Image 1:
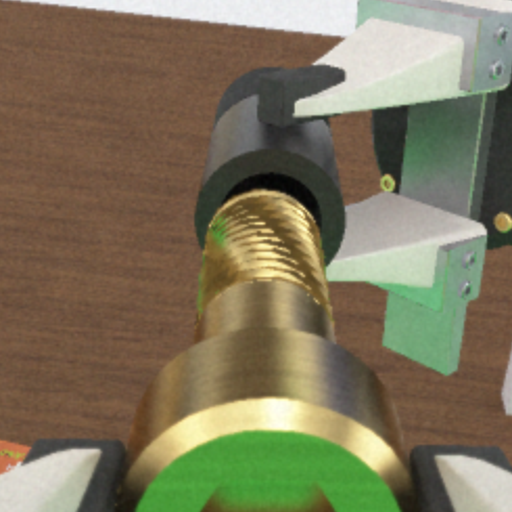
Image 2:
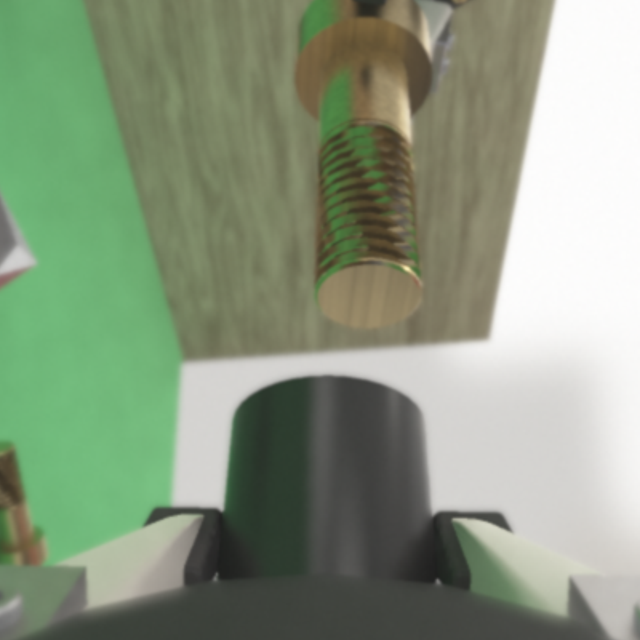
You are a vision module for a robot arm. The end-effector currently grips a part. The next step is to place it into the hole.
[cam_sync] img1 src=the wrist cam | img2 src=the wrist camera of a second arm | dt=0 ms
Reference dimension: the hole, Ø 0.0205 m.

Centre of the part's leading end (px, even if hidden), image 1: (262, 242)
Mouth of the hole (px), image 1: (270, 221)
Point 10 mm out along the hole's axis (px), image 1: (269, 240)
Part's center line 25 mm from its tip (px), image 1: (263, 306)
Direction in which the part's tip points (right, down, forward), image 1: [0.00, -0.36, 0.93]
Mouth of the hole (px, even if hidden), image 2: (328, 429)
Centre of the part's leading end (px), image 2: (368, 298)
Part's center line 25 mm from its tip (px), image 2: (366, 198)
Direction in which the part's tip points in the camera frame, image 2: [-0.02, 0.81, -0.58]
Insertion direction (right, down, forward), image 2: [-0.02, 0.80, -0.60]
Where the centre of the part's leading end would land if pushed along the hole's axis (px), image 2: (371, 434)
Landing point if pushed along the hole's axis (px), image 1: (264, 189)
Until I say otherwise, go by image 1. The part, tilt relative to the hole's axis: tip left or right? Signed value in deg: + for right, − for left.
-1.2
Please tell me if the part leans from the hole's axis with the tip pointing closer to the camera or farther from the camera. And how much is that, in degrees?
0.0°
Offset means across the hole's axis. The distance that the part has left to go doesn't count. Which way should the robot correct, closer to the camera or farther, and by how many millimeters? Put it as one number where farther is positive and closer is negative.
+6.8 mm
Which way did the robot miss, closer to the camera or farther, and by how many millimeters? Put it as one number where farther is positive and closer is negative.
-6.8 mm
